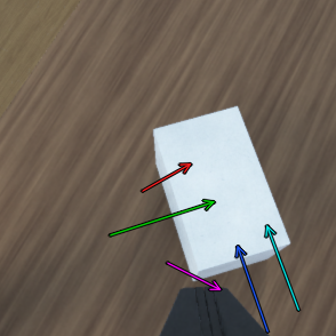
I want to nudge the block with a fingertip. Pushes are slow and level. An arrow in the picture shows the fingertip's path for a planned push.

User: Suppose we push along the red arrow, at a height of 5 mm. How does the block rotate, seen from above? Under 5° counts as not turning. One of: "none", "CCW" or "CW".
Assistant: CW
